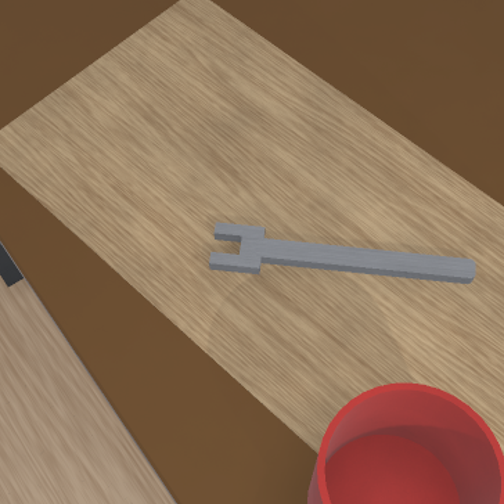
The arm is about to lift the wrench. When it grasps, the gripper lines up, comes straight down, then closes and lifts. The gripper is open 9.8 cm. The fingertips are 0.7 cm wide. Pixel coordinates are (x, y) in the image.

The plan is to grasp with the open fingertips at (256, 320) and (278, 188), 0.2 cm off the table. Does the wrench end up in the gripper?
Yes.
